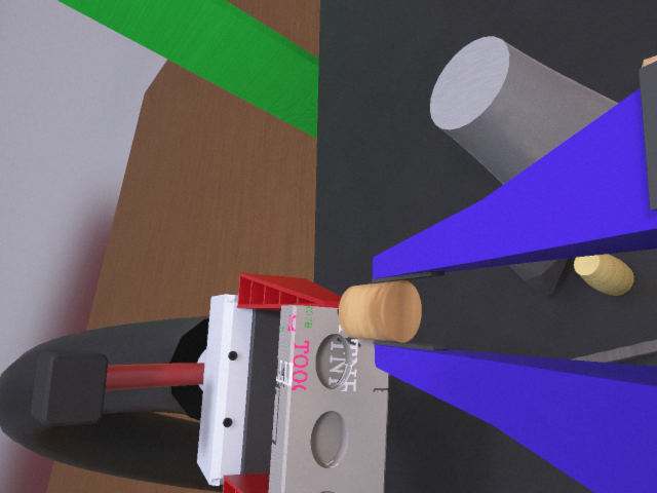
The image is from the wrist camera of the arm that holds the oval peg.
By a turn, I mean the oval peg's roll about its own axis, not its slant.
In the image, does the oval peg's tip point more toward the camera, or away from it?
away

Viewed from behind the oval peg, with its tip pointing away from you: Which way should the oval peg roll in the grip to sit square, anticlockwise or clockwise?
anticlockwise
